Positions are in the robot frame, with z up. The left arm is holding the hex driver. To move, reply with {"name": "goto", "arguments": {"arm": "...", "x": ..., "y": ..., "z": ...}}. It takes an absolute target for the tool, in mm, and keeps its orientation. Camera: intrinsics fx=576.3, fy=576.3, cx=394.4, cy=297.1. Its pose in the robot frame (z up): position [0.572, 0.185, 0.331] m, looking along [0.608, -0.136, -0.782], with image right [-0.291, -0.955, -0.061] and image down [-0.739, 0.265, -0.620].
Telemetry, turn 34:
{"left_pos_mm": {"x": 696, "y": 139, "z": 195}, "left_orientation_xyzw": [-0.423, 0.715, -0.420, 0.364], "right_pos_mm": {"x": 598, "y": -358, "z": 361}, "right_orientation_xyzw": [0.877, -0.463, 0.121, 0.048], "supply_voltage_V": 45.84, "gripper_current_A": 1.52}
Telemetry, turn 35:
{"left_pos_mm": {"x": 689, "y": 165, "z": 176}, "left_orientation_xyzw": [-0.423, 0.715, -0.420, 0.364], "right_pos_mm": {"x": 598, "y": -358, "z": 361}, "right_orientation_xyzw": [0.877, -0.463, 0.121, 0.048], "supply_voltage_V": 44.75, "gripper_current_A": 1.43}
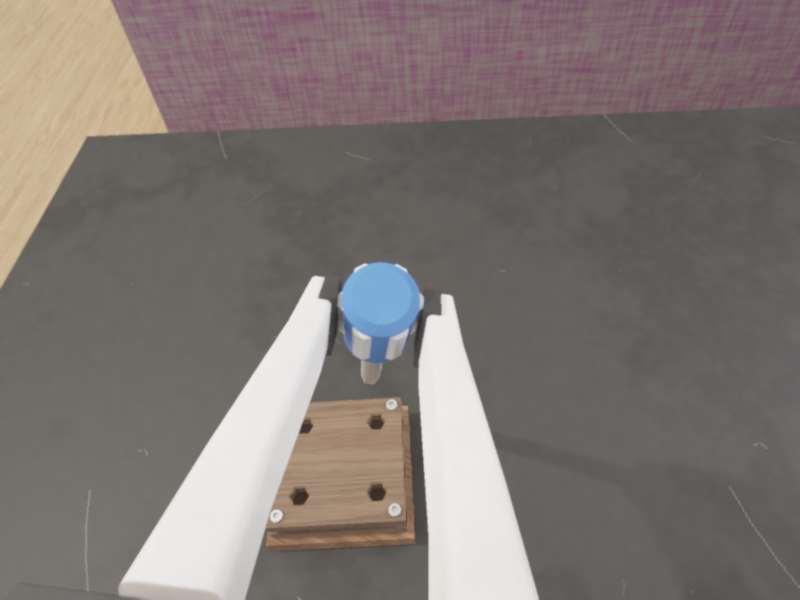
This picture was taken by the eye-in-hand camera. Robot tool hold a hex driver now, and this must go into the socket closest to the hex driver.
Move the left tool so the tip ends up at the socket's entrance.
{"name": "goto", "arguments": {"arm": "left", "x": 690, "y": 166, "z": 125}}

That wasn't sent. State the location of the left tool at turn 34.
{"x": 696, "y": 139, "z": 195}
